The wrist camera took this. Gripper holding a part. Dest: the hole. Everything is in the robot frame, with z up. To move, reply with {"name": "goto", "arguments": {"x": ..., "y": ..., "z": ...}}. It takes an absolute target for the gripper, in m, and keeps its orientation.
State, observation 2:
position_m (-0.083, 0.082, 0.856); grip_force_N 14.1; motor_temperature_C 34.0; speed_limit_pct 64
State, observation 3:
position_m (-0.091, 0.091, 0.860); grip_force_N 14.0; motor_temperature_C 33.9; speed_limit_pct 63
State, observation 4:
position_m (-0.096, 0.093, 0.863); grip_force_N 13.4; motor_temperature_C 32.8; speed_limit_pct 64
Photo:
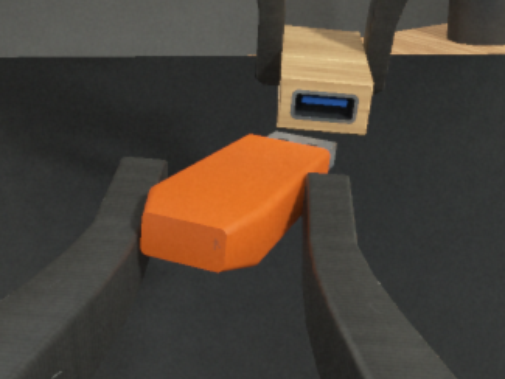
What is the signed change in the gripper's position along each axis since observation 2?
(-0.013, 0.011, 0.007)
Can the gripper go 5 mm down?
{"name": "goto", "arguments": {"x": -0.096, "y": 0.093, "z": 0.858}}
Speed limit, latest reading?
64%
